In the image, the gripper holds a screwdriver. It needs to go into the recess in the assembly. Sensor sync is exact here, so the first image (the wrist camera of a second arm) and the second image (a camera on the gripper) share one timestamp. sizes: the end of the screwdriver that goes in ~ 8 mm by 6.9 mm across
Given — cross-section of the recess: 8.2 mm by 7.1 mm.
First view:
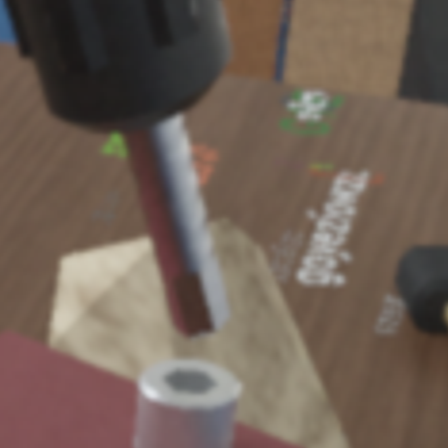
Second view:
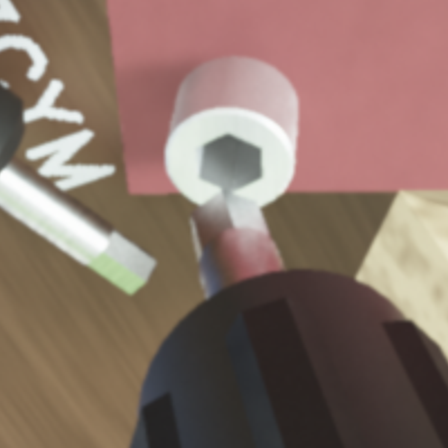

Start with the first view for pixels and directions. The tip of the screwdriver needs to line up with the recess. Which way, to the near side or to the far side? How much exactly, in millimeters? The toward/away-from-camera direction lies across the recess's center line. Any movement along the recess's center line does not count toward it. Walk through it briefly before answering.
The first view: tip at (202, 325), recess at (190, 381)
The second view: tip at (224, 222), recess at (229, 163)
Let g be the gap along the axis, d the offset away from the first view's camera, and s the offset to the right in the first view
s ≈ 0.9 mm
In the first view it looks 7.6 mm out along the axis: 0.89 g + 0.46 d = 7.6
In the second view it looks 0.4 mm across the axis (right is positive): 0.65 d - 0.76 s = 0.4
Solving: g = 7.7 mm, d = 1.7 mm
Final answer: Near side, 1.7 mm
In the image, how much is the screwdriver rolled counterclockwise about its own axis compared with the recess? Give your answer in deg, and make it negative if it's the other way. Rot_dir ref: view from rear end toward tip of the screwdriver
+2
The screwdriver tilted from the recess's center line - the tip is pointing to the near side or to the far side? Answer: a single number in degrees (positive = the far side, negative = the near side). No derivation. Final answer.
+5
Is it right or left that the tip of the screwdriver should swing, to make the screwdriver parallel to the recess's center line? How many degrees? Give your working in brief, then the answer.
Tip at (202, 325)
30 mm back along its center line: (149, 119)
If it were straight, that would be at (228, 105)
The difference has a component of 77.0 px left
At about 7.86 px/mm, that's 77.0 / 7.86 = 9.8 mm
Its rear end leans asin(9.8 / 30) = 19° that way, so its tip points right
Final answer: Left, 19°
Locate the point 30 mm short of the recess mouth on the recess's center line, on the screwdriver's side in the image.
(214, 169)
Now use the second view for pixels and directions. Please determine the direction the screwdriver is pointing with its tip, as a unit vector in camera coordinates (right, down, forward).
[-0.25, -0.26, 0.93]
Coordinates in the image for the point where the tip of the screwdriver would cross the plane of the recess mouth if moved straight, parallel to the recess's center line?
(231, 176)
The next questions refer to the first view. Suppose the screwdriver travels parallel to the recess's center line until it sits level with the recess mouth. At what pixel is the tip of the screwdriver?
(196, 376)
